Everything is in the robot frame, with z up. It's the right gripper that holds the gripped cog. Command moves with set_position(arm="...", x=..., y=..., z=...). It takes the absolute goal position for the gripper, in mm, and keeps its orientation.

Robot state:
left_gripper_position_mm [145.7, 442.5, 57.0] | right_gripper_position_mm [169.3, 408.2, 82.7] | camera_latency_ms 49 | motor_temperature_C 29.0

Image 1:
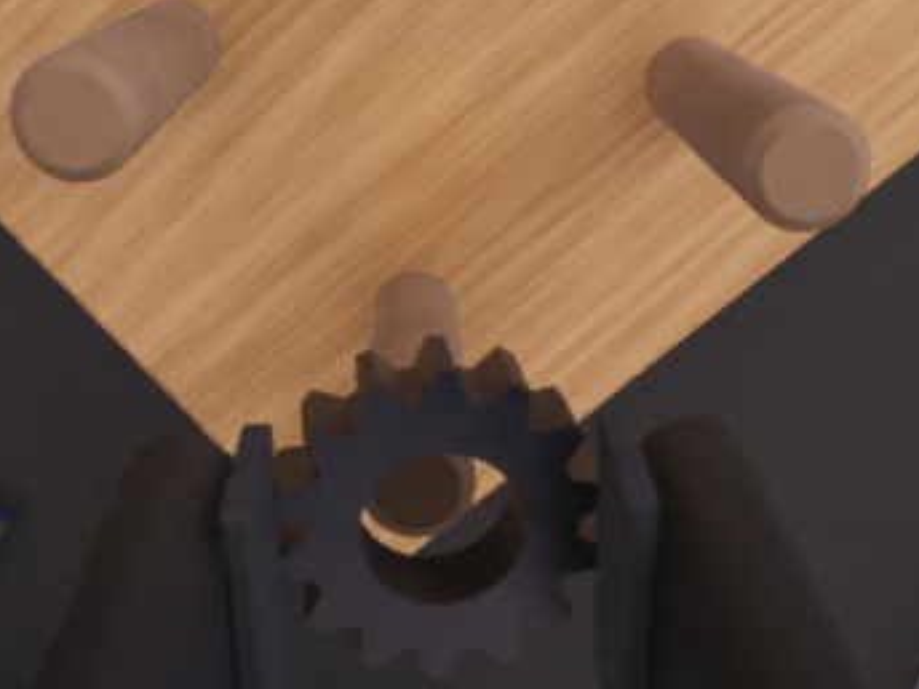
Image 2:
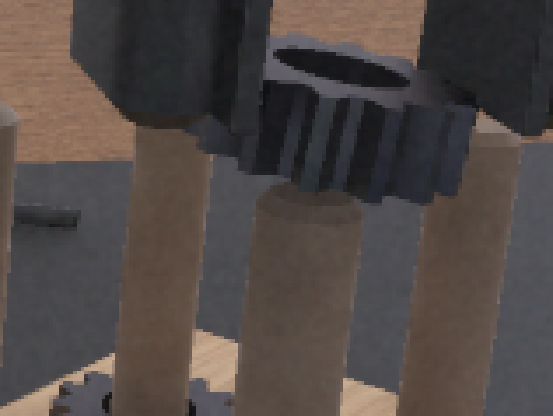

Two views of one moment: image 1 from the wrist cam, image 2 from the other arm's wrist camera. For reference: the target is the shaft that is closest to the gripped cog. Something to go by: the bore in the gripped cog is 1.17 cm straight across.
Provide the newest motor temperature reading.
29.0 C
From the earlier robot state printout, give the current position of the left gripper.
[145.7, 442.5, 57.0]
